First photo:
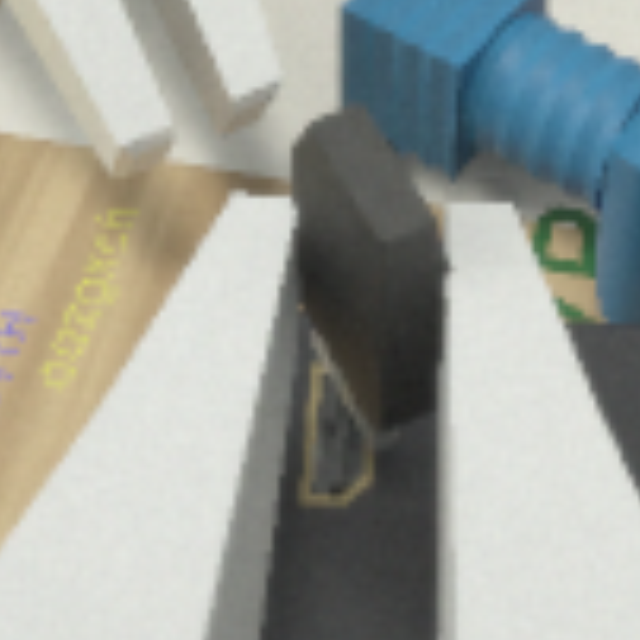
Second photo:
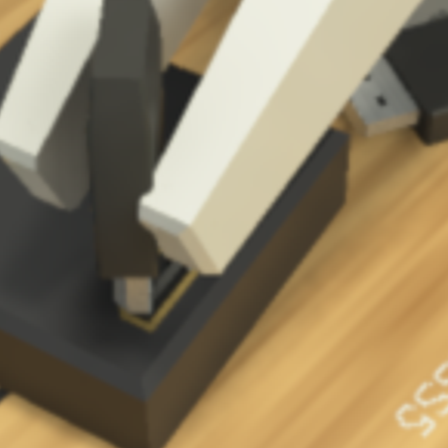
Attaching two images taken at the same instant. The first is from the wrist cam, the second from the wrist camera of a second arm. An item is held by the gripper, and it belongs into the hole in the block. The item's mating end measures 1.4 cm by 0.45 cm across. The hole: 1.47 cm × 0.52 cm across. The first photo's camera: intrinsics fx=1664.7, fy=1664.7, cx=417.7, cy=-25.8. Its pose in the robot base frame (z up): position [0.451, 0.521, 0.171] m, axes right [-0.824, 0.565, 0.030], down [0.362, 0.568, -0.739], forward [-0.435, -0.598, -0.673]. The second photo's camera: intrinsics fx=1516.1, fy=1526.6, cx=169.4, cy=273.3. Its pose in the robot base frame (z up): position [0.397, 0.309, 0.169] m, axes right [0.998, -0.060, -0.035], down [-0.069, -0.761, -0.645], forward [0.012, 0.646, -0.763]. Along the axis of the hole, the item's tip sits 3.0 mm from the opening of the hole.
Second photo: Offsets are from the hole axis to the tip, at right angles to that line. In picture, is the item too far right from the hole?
No

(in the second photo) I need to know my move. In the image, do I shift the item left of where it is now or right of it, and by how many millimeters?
Right of it, 3.6 mm

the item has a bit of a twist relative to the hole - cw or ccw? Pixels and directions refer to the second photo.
ccw

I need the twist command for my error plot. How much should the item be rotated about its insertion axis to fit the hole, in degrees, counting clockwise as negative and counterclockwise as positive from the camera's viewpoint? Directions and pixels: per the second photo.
-30°

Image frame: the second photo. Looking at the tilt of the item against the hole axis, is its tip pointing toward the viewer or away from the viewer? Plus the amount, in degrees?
toward, 3°

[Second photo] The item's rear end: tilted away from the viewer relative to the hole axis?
yes

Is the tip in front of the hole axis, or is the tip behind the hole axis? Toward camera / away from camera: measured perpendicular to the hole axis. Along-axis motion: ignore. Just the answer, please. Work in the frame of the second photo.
in front

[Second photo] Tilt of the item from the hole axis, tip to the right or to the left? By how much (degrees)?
left, 1°
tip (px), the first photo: [361, 392]
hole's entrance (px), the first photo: [340, 433]
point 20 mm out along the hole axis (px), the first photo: [340, 320]
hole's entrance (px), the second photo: [162, 278]
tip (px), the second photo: [135, 273]
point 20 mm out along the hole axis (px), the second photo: [156, 171]
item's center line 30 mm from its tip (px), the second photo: [125, 93]
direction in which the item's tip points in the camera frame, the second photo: [0.02, 0.69, 0.73]
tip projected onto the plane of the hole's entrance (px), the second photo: [136, 288]
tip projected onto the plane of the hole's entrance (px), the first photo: [361, 408]

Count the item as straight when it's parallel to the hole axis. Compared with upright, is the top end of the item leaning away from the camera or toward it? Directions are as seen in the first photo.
toward

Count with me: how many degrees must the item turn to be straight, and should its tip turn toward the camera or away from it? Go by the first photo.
3 degrees, toward the camera.
